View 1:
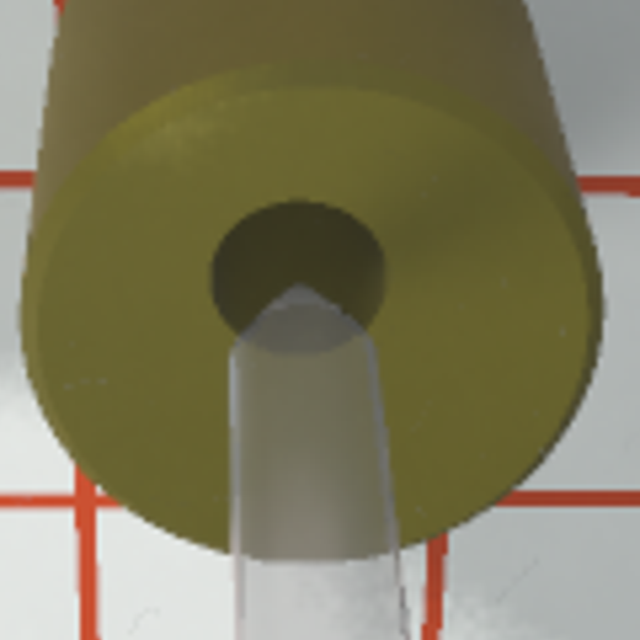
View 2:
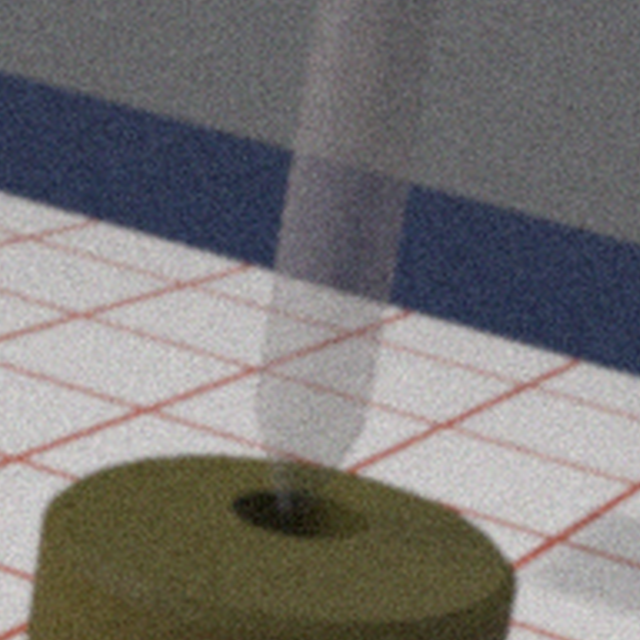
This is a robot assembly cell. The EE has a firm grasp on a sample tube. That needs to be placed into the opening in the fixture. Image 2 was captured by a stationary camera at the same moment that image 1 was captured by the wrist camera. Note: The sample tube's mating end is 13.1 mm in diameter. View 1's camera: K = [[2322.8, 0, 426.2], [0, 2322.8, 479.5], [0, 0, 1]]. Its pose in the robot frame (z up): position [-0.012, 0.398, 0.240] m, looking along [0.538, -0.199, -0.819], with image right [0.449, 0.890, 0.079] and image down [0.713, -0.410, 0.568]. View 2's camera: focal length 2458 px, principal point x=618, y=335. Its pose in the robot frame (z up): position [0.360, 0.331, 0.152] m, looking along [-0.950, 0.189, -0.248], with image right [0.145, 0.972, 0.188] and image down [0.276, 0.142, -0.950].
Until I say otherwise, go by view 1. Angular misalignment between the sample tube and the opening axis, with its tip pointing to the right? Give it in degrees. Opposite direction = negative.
0

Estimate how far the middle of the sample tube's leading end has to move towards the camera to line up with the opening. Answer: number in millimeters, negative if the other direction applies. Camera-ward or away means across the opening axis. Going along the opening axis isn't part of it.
1.6

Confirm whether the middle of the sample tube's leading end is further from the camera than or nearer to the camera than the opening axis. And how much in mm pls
1.6 mm further
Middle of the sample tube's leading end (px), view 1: x=299, y=300
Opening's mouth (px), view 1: x=299, y=279
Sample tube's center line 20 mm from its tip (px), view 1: x=307, y=419
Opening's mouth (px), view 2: x=299, y=514
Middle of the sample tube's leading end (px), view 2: x=294, y=509
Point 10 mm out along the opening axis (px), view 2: x=312, y=434
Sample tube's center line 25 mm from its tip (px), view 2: x=328, y=305
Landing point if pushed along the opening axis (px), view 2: x=293, y=517
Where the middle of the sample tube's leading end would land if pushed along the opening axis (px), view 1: x=299, y=294
